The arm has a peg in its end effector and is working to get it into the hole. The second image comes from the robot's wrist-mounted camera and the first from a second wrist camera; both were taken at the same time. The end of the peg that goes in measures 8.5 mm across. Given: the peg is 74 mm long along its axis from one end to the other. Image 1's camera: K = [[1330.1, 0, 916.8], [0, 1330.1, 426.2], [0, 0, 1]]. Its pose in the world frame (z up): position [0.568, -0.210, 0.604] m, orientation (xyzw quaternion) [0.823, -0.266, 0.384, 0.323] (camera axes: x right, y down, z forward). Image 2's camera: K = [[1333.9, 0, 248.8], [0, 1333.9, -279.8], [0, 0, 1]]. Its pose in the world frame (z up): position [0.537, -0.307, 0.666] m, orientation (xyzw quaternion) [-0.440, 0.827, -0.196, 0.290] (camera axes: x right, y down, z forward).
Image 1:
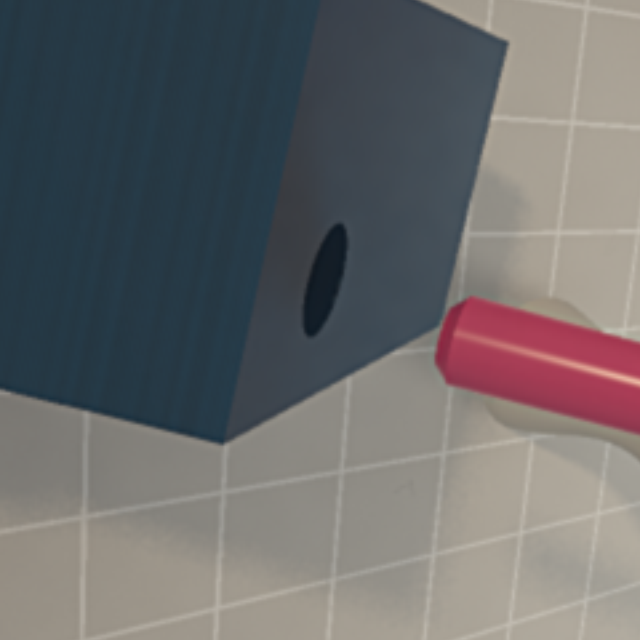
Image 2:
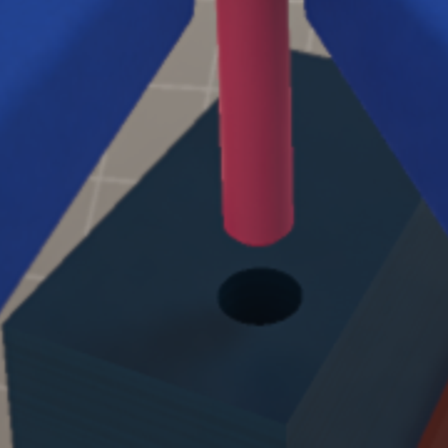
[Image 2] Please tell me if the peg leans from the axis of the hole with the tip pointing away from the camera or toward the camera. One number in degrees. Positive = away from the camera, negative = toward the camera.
0
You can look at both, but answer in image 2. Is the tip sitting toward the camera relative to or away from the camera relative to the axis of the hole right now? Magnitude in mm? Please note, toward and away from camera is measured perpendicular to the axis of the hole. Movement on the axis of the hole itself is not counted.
Toward, 3 mm
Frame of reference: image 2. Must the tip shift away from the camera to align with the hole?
Yes
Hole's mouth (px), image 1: [325, 280]
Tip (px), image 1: [444, 336]
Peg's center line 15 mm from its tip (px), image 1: [607, 380]
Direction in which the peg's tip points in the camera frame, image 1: [-0.95, -0.26, -0.17]
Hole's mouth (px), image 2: [260, 295]
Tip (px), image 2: [258, 231]
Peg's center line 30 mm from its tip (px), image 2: [252, 9]
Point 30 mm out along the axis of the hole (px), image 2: [253, 85]
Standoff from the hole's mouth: 12 mm
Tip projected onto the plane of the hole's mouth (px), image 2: [261, 313]
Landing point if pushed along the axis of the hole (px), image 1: [311, 300]
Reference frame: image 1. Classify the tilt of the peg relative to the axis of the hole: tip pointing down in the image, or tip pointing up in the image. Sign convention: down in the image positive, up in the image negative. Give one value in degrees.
0
